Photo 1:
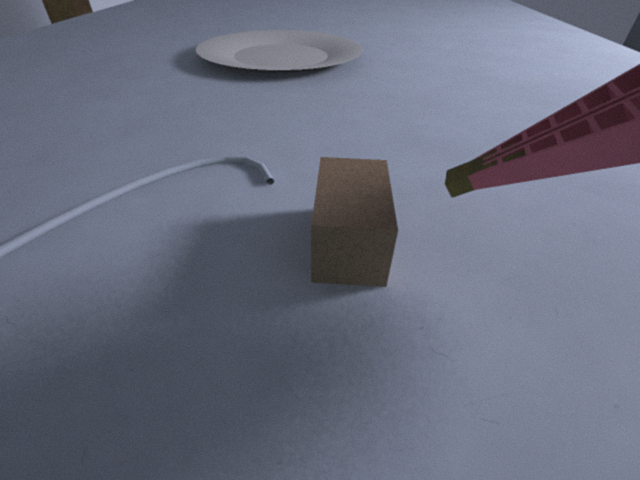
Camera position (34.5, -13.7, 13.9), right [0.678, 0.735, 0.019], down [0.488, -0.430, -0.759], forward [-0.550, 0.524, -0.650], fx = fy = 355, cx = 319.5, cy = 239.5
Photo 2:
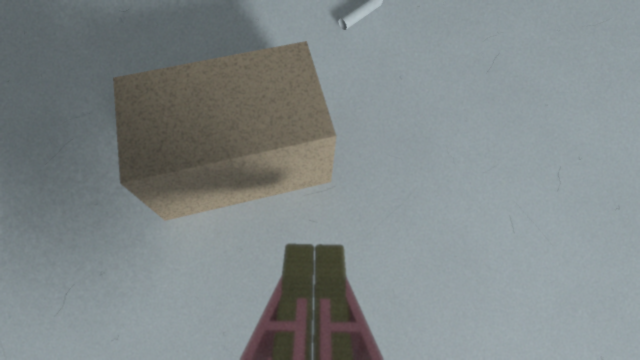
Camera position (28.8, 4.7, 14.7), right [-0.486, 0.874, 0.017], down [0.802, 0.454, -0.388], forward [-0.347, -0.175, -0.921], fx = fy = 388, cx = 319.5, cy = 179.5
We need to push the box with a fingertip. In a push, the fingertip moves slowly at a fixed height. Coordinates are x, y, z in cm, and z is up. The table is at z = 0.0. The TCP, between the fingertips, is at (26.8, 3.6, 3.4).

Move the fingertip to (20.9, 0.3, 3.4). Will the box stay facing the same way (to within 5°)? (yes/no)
no
